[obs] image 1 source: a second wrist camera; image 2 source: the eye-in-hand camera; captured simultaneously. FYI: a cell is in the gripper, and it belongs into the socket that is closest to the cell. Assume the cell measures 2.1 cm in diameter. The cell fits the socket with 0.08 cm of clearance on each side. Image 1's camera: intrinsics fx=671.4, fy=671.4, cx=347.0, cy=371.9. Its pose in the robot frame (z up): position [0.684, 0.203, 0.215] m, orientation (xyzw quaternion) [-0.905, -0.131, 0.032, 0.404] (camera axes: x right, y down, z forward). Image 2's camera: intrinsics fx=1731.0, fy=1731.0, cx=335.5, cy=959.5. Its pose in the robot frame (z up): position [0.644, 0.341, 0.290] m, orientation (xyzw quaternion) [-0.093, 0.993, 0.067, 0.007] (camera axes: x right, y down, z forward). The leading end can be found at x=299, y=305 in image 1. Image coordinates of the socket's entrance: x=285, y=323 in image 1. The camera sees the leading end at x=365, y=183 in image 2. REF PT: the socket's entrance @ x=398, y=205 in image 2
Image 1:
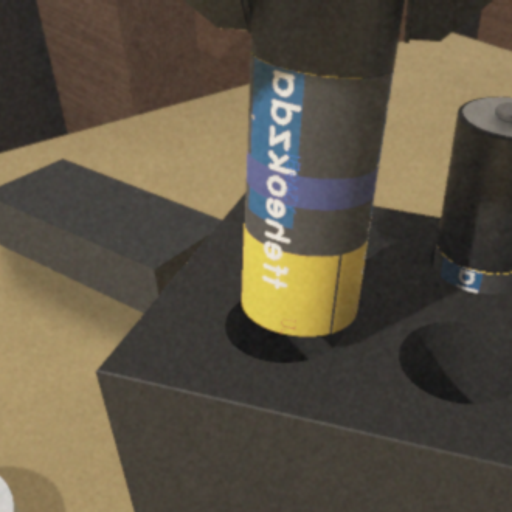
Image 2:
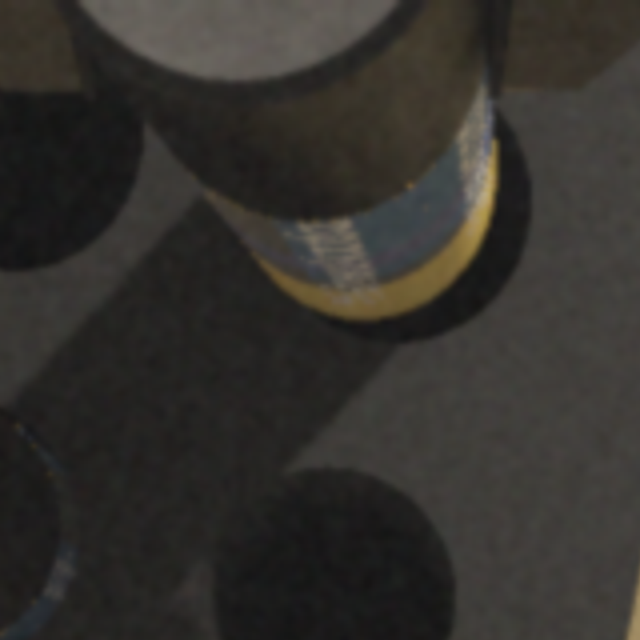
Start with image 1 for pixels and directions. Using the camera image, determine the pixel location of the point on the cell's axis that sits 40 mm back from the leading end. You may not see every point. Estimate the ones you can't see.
x=321, y=74
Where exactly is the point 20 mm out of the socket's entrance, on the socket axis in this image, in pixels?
x=283, y=230
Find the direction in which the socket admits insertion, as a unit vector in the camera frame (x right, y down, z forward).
[-0.05, 0.74, 0.67]
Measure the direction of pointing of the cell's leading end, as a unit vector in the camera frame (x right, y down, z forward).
[-0.12, 0.79, 0.60]
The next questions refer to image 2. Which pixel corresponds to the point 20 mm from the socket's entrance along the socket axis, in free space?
x=401, y=123
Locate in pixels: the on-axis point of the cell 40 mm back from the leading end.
x=313, y=42
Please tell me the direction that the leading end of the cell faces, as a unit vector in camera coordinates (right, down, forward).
[0.09, -0.22, 0.97]
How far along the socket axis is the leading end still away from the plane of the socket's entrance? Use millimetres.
4.8 mm
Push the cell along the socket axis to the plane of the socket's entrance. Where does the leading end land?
x=365, y=201
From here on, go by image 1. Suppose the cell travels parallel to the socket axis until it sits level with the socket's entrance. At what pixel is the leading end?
x=299, y=325
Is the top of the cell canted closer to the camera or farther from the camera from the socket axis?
farther
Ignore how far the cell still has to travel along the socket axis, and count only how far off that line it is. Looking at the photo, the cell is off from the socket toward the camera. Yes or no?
Yes
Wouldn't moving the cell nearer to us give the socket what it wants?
No
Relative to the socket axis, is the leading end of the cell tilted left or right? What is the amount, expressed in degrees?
left, 5°
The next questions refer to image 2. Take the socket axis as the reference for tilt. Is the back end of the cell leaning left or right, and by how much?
Left, 4°
